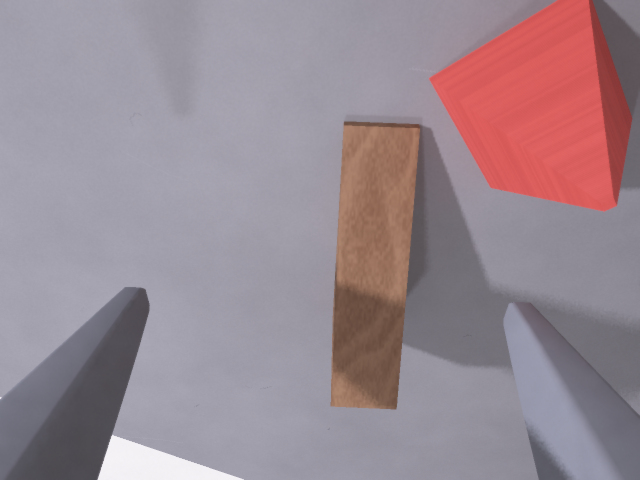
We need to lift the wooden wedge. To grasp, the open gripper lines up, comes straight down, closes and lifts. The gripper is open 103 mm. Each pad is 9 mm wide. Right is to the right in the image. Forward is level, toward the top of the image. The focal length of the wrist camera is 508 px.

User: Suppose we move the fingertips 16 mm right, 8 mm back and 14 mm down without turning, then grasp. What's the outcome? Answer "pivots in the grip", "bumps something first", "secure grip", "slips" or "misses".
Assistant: misses
